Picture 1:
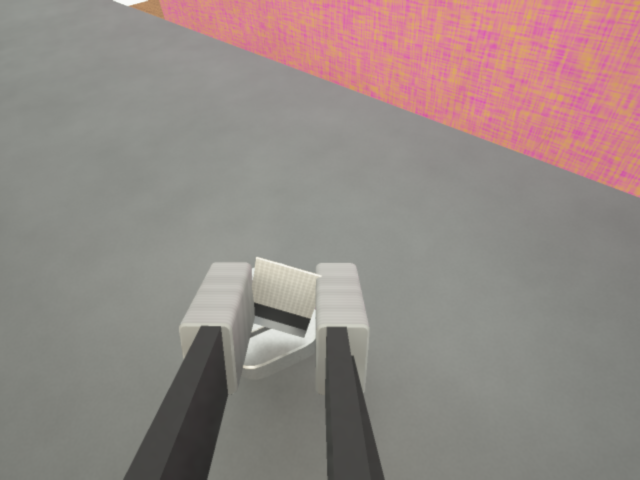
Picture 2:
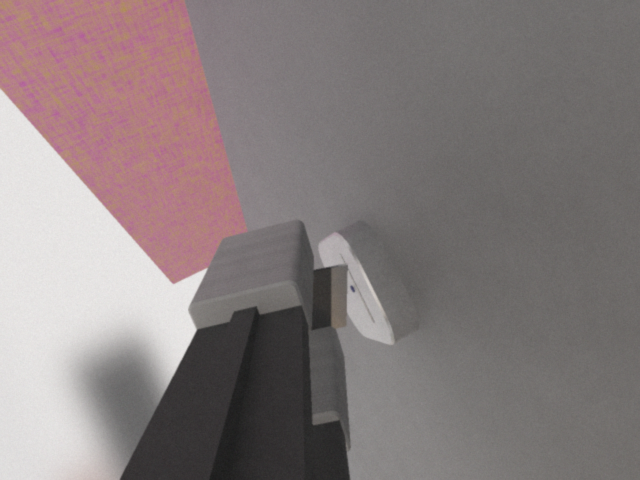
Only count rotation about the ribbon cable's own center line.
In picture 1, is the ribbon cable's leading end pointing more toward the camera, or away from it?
Away

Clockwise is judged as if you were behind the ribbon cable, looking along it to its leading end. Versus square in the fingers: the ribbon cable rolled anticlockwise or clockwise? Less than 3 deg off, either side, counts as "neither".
Clockwise
